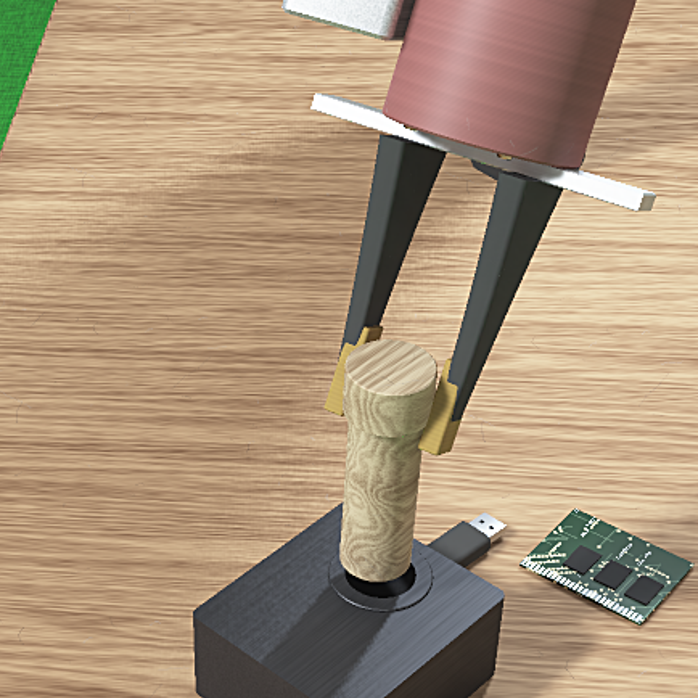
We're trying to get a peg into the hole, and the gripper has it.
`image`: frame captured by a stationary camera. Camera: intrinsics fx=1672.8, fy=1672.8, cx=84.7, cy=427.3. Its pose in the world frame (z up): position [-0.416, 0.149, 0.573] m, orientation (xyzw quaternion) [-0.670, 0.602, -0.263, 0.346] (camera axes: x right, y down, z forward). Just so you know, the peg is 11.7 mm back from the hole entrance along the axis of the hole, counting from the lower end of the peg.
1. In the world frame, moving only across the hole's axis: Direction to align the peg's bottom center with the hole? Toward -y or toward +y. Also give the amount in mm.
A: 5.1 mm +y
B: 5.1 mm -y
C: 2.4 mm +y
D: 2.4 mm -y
D
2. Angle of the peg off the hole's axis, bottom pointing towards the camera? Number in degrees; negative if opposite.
-1.1
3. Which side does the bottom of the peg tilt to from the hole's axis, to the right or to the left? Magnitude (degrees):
Left, 1.0°
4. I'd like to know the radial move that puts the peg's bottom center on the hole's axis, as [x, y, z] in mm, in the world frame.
[3.4, -2.4, 0.0]
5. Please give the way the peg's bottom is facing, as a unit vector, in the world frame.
[0.02, 0.02, -1.00]
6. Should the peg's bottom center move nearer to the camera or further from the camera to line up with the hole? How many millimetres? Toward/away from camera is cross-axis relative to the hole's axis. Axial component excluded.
Further, 3.5 mm
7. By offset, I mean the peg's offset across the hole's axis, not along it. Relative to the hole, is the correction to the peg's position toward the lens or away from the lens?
Away from the lens
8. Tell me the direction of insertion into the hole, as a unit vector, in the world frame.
[0.00, 0.00, -1.00]
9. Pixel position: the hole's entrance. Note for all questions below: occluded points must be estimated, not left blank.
(380, 573)
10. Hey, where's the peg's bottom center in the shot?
(375, 556)
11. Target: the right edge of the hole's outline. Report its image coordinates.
(416, 576)
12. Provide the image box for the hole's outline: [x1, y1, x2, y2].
[344, 549, 416, 598]
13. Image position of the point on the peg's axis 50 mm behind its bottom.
(383, 456)
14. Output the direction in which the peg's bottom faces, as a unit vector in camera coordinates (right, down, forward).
[0.05, 0.77, 0.64]
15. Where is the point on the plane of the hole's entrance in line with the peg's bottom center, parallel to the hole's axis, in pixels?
(373, 579)
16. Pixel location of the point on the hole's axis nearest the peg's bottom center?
(381, 550)
